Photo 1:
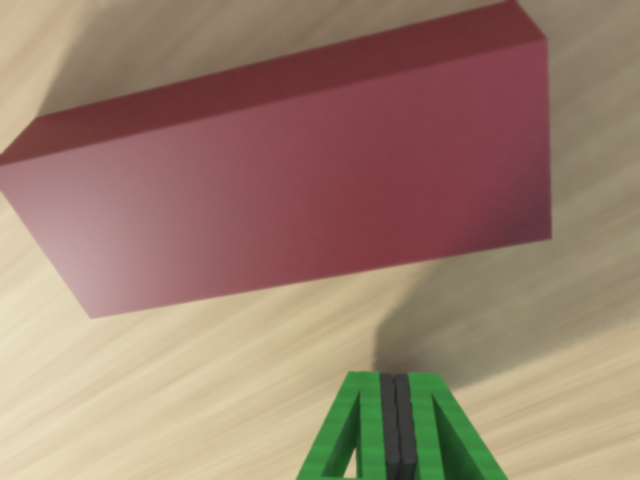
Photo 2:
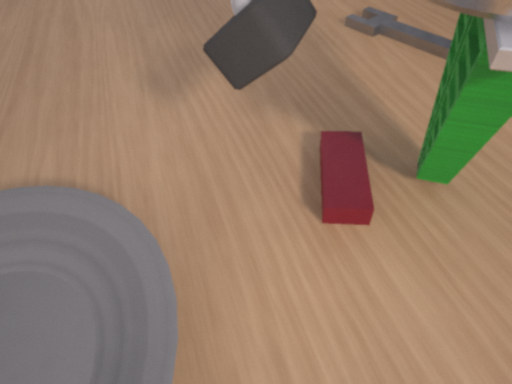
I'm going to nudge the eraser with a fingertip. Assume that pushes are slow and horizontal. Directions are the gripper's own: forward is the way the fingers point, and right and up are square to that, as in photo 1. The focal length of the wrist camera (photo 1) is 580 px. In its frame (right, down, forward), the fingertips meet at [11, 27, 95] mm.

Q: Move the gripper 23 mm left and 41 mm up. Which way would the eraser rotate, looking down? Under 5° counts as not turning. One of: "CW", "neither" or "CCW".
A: CW
